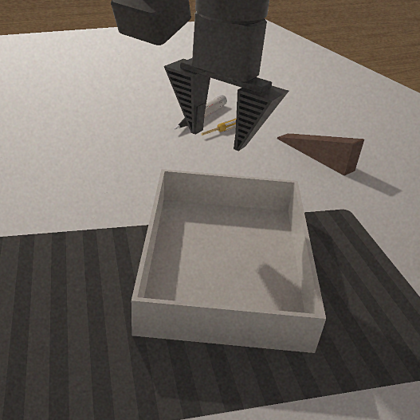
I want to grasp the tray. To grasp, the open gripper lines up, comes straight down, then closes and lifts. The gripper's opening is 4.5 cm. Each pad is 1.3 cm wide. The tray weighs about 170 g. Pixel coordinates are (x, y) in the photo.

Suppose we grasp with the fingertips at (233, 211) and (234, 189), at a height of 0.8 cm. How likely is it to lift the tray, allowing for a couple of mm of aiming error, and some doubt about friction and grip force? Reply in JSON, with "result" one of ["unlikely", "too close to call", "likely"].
{"result": "likely"}
